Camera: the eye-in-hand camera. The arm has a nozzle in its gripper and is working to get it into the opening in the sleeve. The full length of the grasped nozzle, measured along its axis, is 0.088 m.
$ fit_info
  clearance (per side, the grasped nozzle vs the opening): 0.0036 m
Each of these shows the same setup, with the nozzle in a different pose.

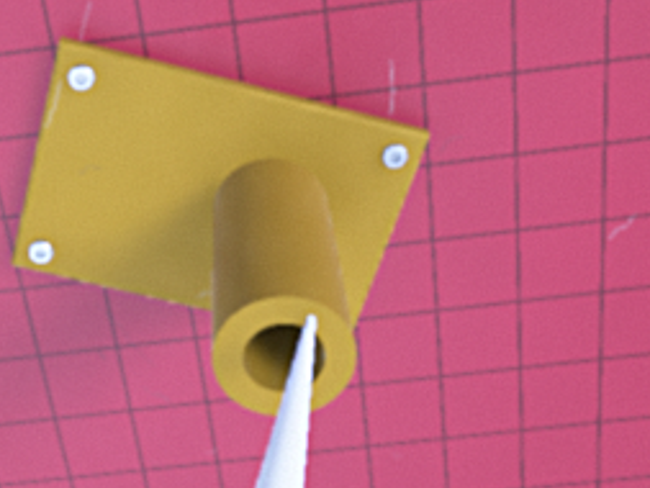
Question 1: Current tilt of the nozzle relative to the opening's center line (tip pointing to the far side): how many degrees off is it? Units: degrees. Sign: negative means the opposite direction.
+2

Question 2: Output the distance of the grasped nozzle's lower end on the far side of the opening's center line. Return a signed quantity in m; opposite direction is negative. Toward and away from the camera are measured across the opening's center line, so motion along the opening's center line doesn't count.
-0.0071

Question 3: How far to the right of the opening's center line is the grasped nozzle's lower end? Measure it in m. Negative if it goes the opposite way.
+0.0049

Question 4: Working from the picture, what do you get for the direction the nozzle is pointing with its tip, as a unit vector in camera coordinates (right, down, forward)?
[0.18, -0.43, 0.88]

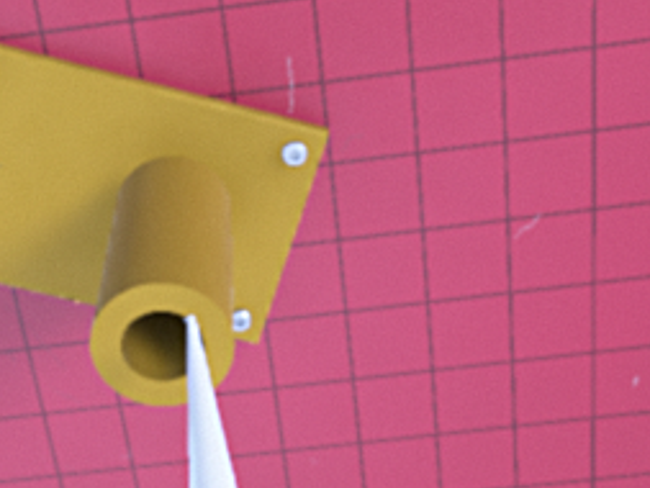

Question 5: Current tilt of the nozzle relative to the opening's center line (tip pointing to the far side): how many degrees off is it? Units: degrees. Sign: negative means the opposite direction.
0

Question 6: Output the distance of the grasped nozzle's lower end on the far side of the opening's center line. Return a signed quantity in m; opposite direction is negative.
-0.0056

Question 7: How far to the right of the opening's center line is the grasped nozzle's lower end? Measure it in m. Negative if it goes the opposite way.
+0.0042

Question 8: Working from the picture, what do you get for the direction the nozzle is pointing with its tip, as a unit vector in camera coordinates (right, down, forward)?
[-0.08, -0.43, 0.90]

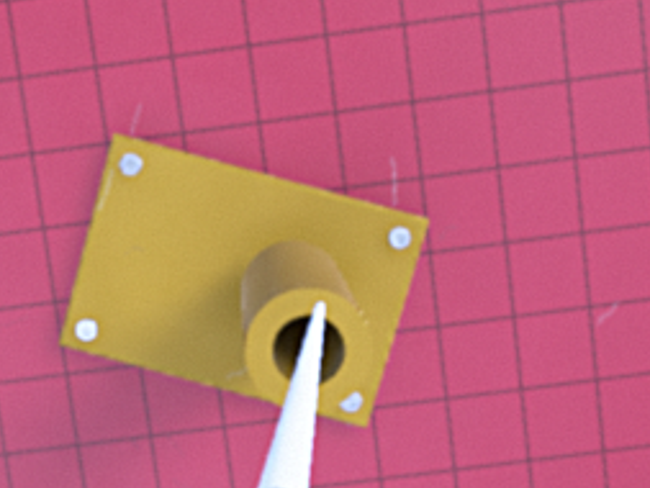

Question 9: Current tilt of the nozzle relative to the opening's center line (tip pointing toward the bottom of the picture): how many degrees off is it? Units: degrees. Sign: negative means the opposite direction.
-20

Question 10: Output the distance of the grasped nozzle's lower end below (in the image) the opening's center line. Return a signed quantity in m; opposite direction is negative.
-0.0145

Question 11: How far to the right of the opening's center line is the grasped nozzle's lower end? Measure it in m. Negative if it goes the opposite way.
-0.0004

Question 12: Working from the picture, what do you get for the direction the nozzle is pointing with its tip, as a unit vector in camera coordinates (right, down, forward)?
[0.20, -0.46, 0.86]

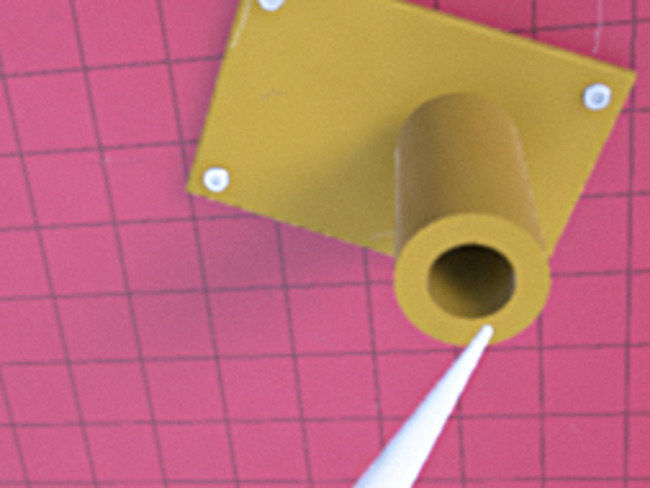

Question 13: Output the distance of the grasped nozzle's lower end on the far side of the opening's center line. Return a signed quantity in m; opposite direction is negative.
+0.0052

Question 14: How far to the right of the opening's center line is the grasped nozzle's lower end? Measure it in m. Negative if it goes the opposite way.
+0.0016

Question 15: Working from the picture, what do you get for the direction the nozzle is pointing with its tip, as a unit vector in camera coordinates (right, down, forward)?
[0.52, -0.41, 0.74]

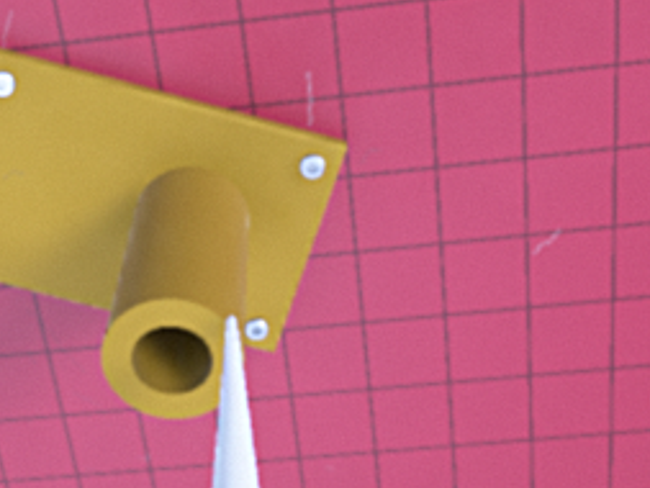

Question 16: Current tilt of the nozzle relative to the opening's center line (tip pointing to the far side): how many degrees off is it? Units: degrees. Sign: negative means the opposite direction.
+1

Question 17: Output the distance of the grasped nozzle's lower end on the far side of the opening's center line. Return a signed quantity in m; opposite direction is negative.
-0.0091

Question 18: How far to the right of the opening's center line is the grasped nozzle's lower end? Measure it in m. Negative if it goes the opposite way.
+0.0088

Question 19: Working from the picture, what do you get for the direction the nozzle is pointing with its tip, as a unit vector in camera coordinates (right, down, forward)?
[0.01, -0.42, 0.91]

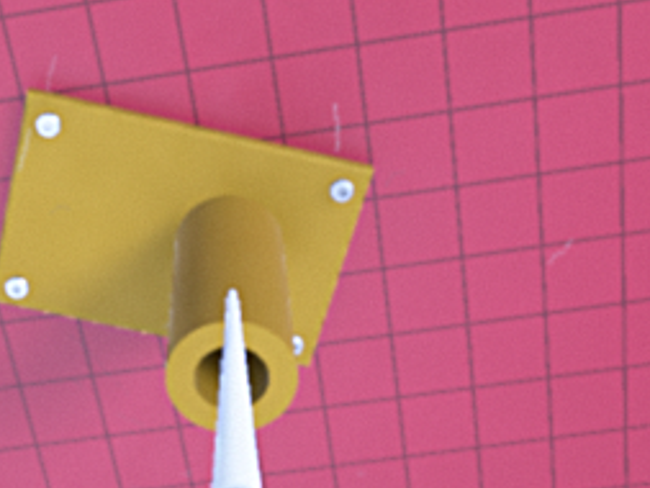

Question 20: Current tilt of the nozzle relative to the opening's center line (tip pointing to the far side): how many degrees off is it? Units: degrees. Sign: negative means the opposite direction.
-5

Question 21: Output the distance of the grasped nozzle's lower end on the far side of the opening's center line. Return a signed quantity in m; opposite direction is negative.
-0.0234

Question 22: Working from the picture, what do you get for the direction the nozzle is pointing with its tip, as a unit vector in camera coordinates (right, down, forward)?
[0.01, -0.49, 0.87]

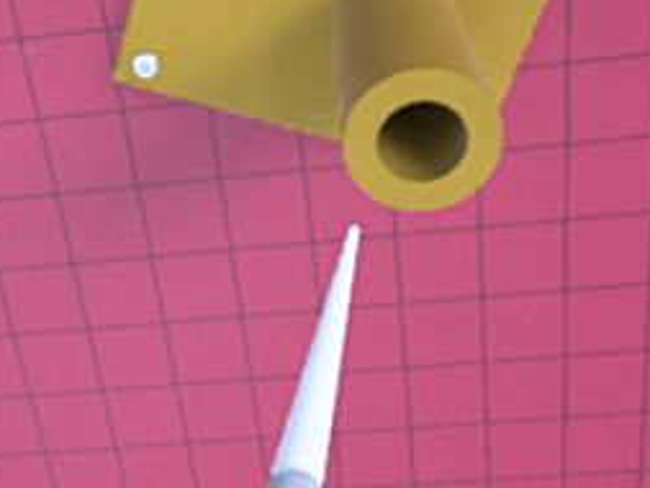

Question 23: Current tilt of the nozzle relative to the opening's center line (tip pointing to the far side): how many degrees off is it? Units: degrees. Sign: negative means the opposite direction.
-11

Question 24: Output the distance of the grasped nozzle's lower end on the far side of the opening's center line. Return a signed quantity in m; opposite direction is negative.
+0.0095

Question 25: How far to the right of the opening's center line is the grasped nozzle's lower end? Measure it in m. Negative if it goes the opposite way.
-0.0118

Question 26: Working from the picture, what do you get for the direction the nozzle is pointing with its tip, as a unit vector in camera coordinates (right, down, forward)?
[0.25, -0.65, 0.71]
